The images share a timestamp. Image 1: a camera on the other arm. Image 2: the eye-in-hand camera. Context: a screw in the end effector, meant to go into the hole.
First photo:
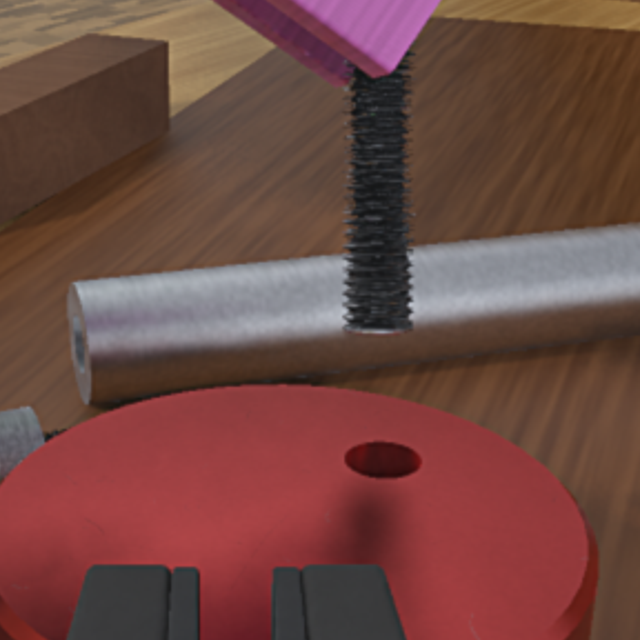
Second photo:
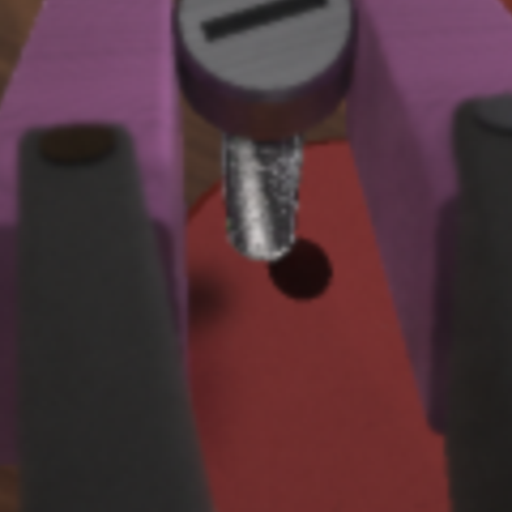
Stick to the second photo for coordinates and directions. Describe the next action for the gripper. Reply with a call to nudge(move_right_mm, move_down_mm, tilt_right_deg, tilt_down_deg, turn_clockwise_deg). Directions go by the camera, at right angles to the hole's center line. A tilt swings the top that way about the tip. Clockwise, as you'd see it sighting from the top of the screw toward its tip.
nudge(8.4, -0.3, 16, -1, 0)
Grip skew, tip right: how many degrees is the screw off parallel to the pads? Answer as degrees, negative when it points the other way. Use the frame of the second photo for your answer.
0
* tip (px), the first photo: (377, 330)
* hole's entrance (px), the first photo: (383, 459)
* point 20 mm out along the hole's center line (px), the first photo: (392, 286)
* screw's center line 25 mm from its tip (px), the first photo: (379, 94)
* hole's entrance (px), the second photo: (300, 268)
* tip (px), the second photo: (260, 229)
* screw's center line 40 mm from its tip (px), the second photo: (264, 48)
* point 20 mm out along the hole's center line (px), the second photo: (358, 205)
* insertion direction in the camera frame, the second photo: [-0.28, 0.50, 0.82]
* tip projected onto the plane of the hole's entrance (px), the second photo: (233, 264)
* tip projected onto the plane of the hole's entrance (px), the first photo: (373, 423)
